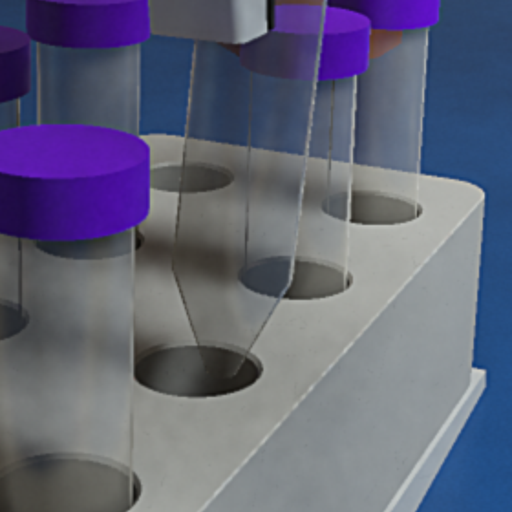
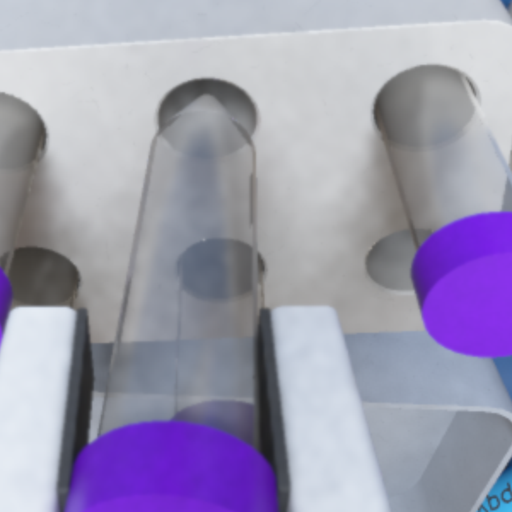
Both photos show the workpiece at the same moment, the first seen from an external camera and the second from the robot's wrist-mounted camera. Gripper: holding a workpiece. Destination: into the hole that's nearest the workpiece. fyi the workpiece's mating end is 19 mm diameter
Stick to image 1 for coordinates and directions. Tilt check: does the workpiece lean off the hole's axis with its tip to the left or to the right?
Left
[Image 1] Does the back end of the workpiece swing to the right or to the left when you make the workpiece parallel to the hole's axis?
Left
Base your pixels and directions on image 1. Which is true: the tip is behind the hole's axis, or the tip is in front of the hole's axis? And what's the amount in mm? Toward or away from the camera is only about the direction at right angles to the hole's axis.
2.1 mm in front
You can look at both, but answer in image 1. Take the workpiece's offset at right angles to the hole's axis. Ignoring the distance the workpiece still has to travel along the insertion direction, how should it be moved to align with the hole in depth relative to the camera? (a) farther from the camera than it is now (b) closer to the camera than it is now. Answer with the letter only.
a
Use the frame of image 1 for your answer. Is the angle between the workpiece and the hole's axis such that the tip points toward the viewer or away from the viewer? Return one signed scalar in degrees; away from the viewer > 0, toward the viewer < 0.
-1
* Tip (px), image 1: (220, 371)
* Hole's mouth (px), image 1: (196, 367)
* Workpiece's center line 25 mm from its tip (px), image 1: (237, 225)
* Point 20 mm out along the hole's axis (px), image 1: (198, 251)
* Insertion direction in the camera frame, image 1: [-0.05, 0.95, 0.30]
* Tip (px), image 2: (207, 105)
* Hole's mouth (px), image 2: (207, 122)
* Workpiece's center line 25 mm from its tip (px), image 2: (200, 182)
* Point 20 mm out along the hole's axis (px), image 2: (207, 189)
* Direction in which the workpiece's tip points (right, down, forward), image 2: [0.07, -0.49, 0.87]
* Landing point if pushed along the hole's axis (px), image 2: (207, 104)
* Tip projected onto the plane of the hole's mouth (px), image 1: (220, 373)
